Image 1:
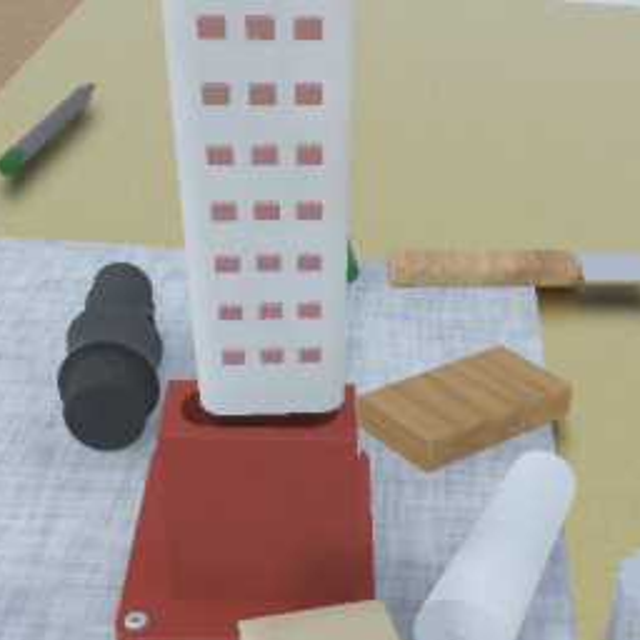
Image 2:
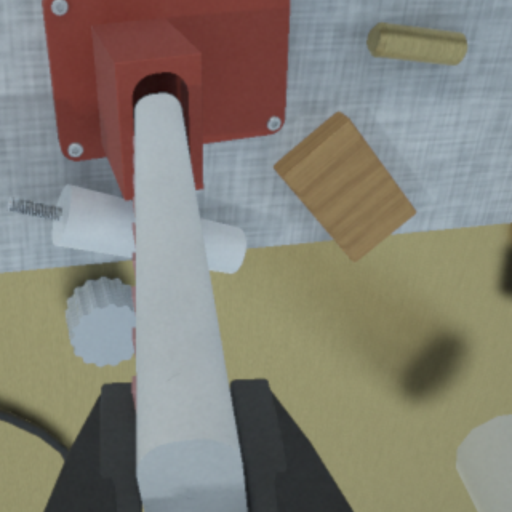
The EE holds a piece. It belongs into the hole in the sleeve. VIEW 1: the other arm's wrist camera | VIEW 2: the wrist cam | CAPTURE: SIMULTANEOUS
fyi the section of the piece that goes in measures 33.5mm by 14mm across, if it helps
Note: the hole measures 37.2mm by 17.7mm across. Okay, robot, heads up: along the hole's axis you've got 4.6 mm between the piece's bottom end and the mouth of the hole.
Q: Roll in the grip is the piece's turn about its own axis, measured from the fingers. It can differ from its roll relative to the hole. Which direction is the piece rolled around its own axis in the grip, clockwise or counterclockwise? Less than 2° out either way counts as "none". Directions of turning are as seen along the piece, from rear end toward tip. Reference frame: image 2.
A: Counterclockwise

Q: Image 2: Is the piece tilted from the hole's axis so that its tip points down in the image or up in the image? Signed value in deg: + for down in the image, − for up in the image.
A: -1

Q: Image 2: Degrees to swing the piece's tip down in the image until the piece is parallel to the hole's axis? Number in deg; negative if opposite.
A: 1

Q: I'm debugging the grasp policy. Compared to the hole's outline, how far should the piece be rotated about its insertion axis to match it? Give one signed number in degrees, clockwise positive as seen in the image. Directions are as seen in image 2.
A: 5°

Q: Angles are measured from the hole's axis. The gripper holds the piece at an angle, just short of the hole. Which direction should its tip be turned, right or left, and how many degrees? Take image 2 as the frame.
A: Left, 11 degrees

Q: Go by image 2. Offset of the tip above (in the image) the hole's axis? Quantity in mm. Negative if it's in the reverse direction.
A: -3.2

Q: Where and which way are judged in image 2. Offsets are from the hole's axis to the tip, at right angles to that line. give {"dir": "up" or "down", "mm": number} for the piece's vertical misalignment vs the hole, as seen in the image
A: {"dir": "down", "mm": 3.2}

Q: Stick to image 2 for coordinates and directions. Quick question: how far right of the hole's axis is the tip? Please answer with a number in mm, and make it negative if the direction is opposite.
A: -0.9

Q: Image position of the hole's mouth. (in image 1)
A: (259, 408)

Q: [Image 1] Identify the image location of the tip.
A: (272, 393)

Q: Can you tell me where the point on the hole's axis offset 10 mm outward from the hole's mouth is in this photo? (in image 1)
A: (258, 370)

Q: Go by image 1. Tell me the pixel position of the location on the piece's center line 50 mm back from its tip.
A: (265, 203)

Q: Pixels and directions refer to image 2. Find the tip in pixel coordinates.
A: (162, 145)

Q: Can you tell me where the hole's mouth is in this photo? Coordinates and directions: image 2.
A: (162, 130)

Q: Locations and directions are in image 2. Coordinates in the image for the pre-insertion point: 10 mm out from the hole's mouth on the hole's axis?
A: (169, 142)

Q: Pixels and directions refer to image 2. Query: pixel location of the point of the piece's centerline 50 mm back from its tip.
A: (170, 229)

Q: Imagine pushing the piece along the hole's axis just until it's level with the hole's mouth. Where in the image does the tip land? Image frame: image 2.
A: (159, 140)

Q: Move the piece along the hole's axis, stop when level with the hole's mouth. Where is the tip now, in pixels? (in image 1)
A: (272, 410)
